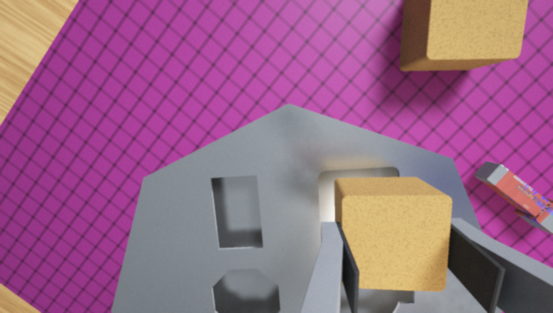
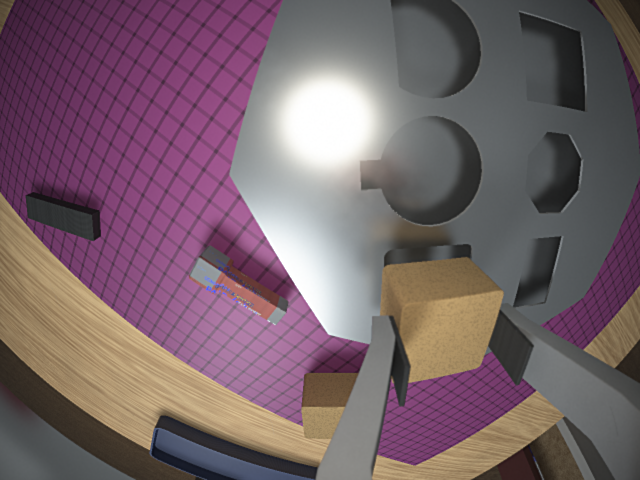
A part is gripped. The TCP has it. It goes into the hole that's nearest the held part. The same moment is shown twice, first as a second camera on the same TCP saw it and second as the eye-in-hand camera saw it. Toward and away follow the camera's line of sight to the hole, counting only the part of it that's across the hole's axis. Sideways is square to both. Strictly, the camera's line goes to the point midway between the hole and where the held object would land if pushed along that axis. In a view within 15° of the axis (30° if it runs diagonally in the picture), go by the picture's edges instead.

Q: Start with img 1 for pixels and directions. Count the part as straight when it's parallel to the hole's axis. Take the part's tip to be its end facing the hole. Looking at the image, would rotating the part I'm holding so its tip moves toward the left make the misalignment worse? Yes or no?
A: No
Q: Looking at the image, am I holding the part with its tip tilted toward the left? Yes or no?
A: No
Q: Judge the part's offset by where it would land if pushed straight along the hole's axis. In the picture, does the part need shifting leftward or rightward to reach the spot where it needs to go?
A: It needs shifting leftward.
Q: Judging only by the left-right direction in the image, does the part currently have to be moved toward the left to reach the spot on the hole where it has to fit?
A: Yes
